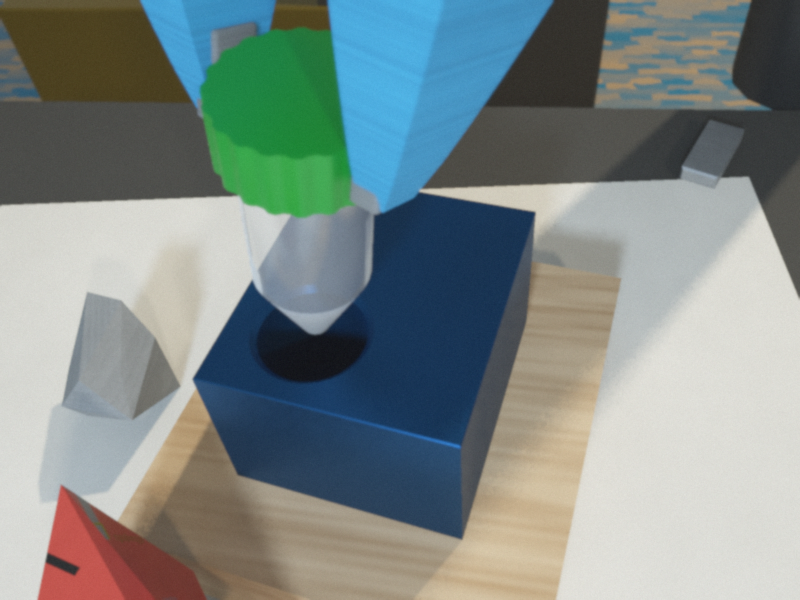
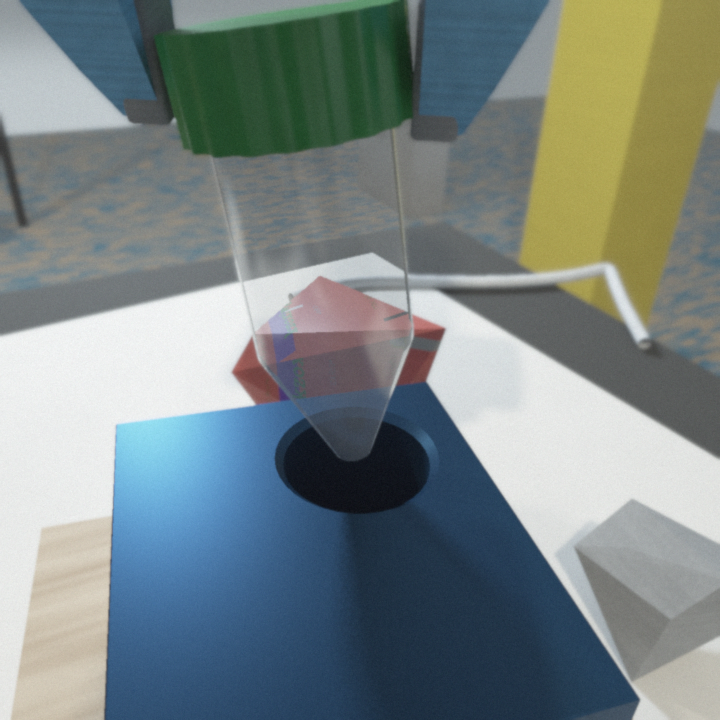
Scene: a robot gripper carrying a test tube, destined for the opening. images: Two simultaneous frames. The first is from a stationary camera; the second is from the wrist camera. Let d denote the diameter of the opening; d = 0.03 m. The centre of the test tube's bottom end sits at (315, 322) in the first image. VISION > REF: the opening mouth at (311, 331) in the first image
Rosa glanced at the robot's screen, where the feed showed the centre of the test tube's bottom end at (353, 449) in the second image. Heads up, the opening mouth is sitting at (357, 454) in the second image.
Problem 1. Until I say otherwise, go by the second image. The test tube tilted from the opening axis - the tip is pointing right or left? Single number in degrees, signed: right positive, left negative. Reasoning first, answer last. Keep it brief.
Tip at (353, 449)
50 mm back along its center line: (313, 205)
If it were straight, that would be at (361, 204)
The difference has a component of 49.0 px left
At about 6.24 px/mm, that's 49.0 / 6.24 = 7.9 mm
Its top leans asin(7.9 / 50) = 9° that way, so its tip points right
Answer: 9
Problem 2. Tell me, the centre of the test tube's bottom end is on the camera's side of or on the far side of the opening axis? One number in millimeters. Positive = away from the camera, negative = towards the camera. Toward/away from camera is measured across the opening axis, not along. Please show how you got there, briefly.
The second image: tip at (353, 449), opening at (357, 454)
The first image: tip at (315, 322), opening at (311, 331)
Let g be the gap along the axis, d the offset away from the second image's camera, and s the offset to the right in the second image
s ≈ -0.8 mm
In the second image it looks 1.0 mm out along the axis: 0.77 g + 0.64 d = 1.0
In the first image it looks 1.9 mm out along the axis: 0.64 g - 0.49 d + 0.6 s = 1.9
Solving: g = 2.6 mm, d = -1.5 mm
Answer: -1.5
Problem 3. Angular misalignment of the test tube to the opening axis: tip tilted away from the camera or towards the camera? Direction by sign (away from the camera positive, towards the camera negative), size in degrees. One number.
-1
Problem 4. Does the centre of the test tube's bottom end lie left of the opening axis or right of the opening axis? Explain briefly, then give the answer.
Tip at (353, 449), opening at (357, 454)
Gap along the axis ≈ 2.5 mm
Pushed straight in, it lands at (353, 459)
Its miss has a component of 3.7 px left
Scale that way ≈ 4.95 px/mm
Offset = 3.7 / 4.95 = 0.7 mm
Answer: left
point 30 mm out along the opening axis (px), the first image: (291, 252)
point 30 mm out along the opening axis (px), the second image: (362, 324)
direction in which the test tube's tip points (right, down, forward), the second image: [0.13, 0.85, 0.51]
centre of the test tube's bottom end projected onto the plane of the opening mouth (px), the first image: (317, 328)
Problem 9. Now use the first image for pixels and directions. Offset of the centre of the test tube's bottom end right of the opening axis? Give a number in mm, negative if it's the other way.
1.6
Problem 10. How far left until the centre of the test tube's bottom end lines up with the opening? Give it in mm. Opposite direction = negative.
1.6
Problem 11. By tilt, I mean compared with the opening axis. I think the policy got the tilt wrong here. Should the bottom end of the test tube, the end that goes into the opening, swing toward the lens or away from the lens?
toward
